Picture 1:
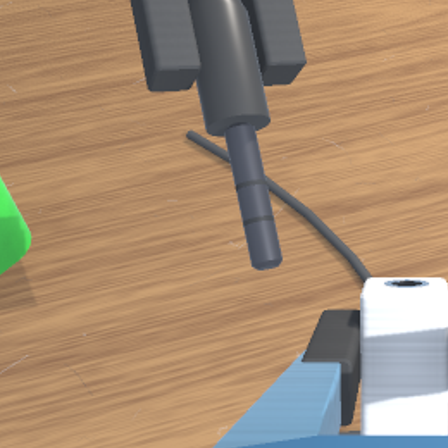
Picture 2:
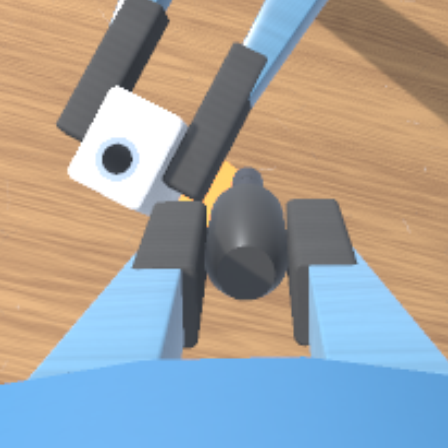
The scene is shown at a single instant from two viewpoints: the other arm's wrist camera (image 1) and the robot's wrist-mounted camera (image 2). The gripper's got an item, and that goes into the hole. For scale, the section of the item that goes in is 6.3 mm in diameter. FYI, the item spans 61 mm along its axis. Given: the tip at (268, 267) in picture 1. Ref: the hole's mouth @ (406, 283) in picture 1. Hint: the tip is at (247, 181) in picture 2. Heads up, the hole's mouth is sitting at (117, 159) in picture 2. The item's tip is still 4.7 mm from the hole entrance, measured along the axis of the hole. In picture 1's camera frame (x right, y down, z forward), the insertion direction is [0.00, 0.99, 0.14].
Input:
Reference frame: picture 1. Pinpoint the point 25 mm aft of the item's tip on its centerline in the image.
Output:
(243, 149)

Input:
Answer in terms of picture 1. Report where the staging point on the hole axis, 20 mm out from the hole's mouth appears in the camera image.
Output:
(406, 188)

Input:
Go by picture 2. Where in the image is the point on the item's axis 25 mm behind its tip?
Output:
(247, 212)

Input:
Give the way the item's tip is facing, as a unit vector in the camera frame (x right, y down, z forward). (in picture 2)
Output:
[-0.02, -0.21, 0.98]

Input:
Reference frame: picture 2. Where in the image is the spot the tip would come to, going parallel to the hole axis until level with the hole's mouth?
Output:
(249, 183)

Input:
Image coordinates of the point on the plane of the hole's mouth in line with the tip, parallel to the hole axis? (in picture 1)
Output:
(268, 290)

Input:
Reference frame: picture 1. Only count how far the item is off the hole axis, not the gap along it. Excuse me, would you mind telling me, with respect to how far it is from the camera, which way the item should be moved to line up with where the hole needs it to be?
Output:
Farther from the camera

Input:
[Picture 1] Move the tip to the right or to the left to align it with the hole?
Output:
Right

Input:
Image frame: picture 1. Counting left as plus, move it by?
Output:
-28.3 mm

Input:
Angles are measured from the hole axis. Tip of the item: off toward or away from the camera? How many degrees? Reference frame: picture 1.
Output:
Toward, 16°

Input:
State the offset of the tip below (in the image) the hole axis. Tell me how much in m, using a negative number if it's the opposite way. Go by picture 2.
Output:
0.0054

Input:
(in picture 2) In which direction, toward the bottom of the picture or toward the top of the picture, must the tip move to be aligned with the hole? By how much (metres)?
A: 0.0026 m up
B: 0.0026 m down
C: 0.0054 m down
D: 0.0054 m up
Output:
D
